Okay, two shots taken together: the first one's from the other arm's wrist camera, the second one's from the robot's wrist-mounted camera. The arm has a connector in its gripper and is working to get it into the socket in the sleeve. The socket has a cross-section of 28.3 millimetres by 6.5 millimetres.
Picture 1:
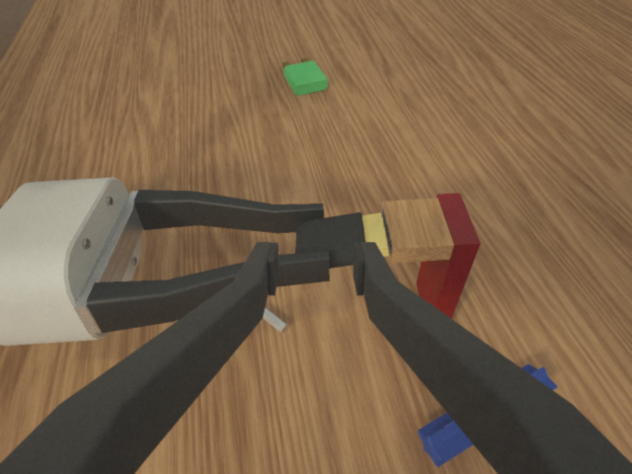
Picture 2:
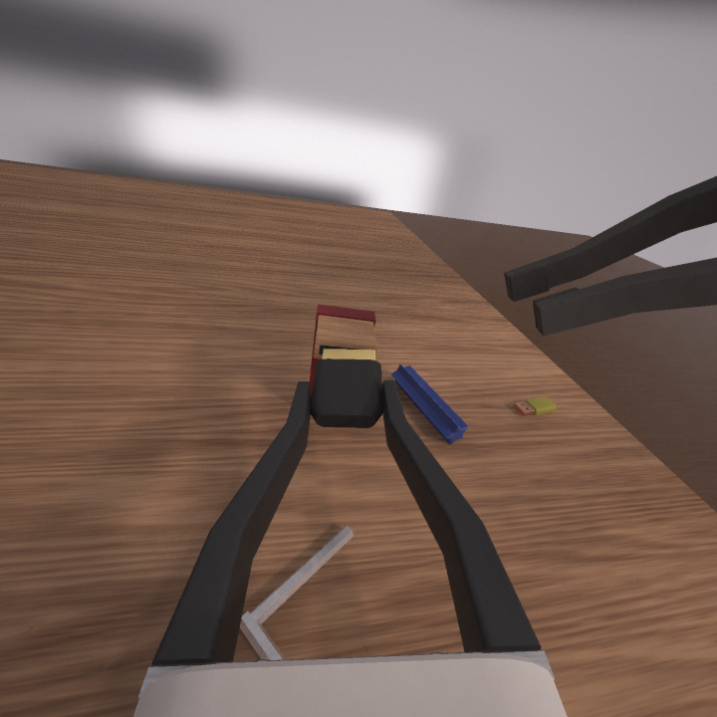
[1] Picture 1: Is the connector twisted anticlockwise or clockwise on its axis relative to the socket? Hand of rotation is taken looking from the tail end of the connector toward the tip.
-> anticlockwise
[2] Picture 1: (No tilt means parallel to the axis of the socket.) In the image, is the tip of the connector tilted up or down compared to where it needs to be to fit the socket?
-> up
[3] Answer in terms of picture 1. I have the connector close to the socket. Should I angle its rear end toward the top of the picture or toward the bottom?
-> Top
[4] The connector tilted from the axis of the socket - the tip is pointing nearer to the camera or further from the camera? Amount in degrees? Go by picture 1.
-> nearer, 8.4°
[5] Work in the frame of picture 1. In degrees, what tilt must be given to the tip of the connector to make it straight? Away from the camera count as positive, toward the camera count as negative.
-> +8.4°
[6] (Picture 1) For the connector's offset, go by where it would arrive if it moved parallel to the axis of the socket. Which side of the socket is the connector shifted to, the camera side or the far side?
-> The camera side, 2.1 mm.
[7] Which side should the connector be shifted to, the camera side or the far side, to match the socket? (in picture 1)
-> The far side, 2.1 mm.
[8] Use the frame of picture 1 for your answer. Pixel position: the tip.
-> (385, 233)
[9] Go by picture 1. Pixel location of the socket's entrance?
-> (386, 231)
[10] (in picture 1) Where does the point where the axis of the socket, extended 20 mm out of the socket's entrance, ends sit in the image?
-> (348, 233)
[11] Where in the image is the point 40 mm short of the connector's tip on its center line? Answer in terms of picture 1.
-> (308, 245)
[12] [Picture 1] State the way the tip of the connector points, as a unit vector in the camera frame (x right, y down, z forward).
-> [0.98, -0.15, -0.13]
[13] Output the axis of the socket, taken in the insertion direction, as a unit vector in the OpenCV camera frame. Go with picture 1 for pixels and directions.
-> [1.00, -0.06, 0.01]
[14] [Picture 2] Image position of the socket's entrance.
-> (345, 352)
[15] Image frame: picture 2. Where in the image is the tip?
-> (349, 353)
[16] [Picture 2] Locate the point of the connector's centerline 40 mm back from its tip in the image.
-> (346, 411)
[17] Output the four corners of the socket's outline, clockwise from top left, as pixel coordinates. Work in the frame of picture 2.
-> (319, 344), (371, 350), (369, 360), (318, 354)
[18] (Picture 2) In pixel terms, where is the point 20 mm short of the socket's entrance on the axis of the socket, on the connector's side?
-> (345, 374)
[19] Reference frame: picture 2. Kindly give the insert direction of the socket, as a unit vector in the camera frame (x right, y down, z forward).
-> [-0.04, -0.55, 0.83]
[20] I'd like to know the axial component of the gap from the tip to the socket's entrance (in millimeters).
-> 1.3 mm
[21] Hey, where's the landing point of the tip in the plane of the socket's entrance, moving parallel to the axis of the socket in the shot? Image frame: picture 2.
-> (349, 351)
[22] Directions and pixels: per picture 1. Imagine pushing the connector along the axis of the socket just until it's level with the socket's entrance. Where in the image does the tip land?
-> (387, 233)
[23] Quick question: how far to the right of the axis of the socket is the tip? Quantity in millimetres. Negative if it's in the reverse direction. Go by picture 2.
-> +2.2
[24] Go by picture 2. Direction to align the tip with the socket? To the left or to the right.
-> left
